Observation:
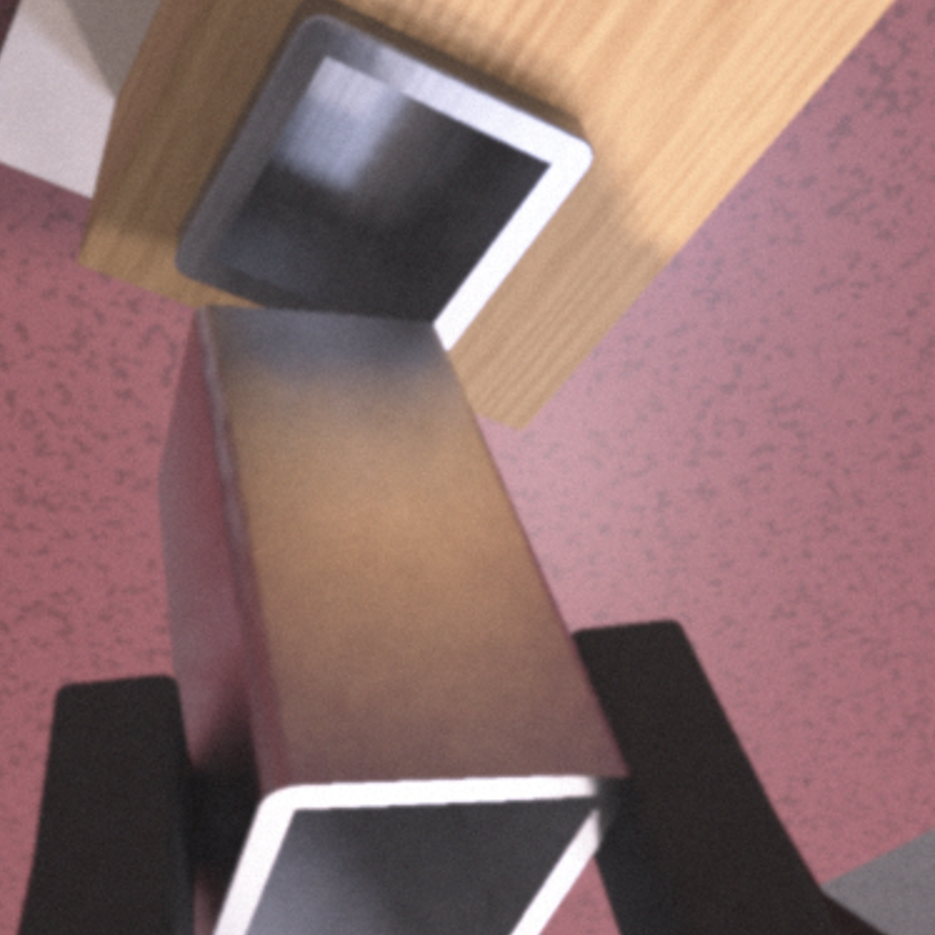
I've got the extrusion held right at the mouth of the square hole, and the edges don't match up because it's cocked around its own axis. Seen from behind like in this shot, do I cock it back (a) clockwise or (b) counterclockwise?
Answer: a
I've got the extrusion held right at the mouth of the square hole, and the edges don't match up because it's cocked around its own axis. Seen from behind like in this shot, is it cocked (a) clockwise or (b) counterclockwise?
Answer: b
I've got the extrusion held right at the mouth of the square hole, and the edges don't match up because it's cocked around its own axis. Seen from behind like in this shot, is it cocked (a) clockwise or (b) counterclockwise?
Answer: b
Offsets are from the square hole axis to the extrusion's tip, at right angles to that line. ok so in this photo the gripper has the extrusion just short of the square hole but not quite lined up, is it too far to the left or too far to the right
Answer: too far to the left
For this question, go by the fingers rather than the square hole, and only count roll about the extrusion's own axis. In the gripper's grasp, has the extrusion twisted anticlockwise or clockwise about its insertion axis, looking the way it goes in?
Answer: Clockwise
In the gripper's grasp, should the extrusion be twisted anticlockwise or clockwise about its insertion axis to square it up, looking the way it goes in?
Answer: Anticlockwise
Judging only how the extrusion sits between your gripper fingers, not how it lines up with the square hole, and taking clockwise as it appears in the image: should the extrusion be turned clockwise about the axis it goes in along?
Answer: No
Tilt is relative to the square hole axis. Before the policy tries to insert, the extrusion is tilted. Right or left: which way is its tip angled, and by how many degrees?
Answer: Left, 8 degrees
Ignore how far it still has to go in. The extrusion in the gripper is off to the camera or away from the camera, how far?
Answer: Away from the camera, 19 mm.
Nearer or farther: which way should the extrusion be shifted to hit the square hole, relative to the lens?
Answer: Nearer
